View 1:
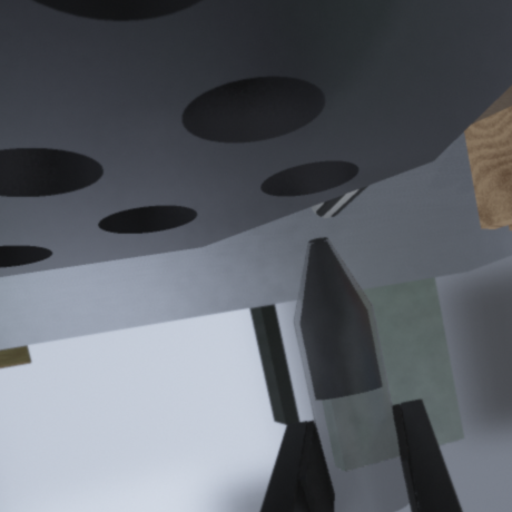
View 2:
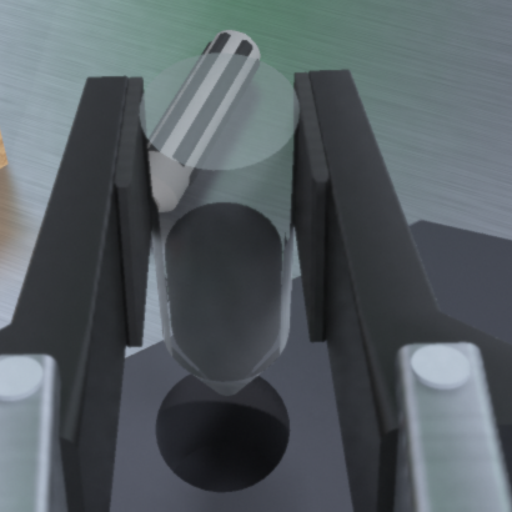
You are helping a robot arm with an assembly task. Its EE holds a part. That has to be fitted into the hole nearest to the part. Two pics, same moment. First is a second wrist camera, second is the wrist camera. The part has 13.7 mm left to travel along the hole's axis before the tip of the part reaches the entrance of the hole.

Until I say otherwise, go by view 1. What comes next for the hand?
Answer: It's lined up and straight, so guide it straight in.
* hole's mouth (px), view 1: [310, 179]
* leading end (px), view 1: [318, 240]
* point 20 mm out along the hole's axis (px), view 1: [327, 265]
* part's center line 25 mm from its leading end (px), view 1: [339, 343]
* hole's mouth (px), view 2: [222, 426]
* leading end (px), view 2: [227, 382]
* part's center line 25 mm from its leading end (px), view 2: [224, 297]
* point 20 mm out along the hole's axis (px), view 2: [220, 367]
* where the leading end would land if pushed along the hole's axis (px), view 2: [228, 421]
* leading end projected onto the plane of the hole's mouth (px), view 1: [306, 181]
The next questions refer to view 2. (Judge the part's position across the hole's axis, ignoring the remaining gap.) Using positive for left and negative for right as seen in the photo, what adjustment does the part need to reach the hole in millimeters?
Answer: +1.0 mm
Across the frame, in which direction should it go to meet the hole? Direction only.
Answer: left
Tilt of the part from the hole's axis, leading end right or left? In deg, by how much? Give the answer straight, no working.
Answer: 0°
